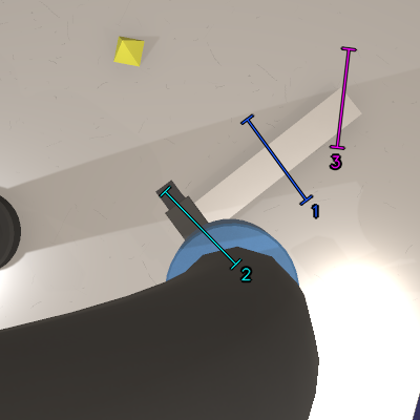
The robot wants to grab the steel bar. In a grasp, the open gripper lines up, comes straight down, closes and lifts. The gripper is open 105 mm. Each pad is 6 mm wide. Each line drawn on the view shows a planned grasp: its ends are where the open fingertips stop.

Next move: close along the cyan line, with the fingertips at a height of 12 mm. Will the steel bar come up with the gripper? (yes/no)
no
